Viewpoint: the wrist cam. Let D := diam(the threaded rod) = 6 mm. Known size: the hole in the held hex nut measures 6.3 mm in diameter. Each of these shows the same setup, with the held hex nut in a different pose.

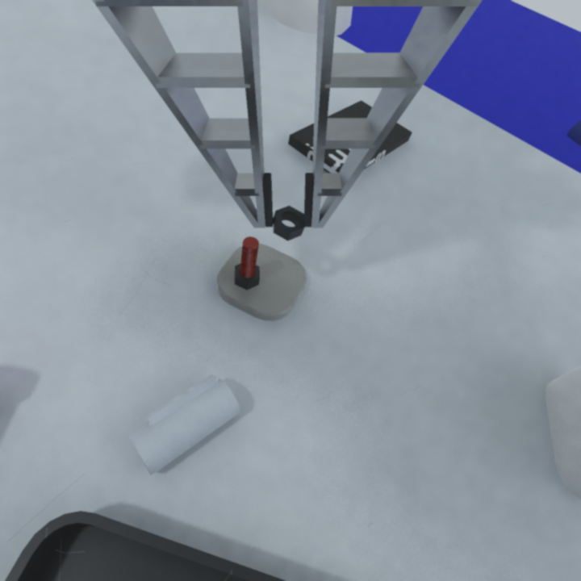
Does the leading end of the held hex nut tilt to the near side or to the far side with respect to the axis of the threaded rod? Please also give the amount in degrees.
Far side, 7°
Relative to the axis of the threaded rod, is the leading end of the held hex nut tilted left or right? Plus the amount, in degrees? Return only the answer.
Left, 4°
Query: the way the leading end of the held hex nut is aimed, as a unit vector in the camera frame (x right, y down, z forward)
[-0.22, 0.45, 0.86]

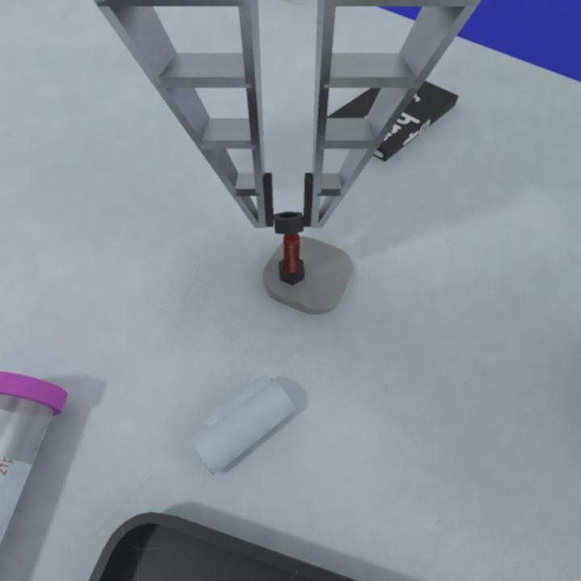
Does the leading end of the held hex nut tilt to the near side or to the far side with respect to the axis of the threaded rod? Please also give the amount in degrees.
Near side, 31°
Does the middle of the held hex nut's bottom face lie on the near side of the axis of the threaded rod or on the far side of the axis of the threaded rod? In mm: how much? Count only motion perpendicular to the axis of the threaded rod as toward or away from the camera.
Near side, 0.8 mm
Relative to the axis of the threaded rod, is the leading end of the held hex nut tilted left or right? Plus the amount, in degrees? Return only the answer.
Right, 3°
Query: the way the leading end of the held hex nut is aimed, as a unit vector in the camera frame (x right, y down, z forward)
[0.06, 0.90, 0.44]
